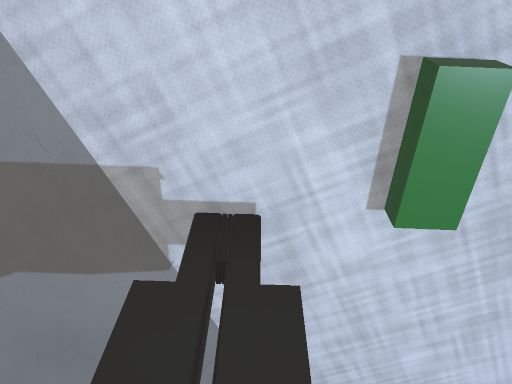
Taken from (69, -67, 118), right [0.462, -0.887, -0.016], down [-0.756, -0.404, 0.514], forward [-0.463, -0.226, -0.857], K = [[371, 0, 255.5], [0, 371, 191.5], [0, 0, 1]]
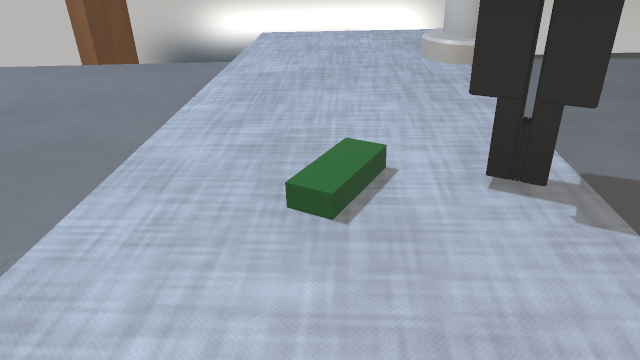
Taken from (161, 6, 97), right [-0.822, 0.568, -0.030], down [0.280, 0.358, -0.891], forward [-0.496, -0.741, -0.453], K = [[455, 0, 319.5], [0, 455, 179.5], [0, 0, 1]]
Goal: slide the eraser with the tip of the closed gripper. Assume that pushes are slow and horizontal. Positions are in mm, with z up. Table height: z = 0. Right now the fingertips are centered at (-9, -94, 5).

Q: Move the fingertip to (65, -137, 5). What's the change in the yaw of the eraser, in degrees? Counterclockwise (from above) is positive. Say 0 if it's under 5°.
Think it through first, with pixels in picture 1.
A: The push goes from (227, 224) to (457, 104).
In picture 1, it goes mostly right.
The center of mass is at (441, 150).
The push's line passes above the center of mass.
Pushing right, above the center of mass, turns it clockwise.
Answer: -21
